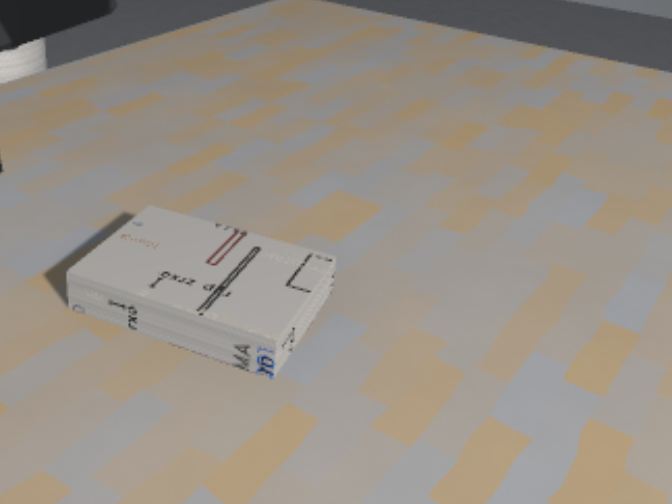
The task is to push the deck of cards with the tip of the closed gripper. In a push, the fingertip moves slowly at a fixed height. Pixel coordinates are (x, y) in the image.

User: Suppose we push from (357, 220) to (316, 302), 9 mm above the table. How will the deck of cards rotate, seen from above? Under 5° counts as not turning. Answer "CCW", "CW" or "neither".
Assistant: CW
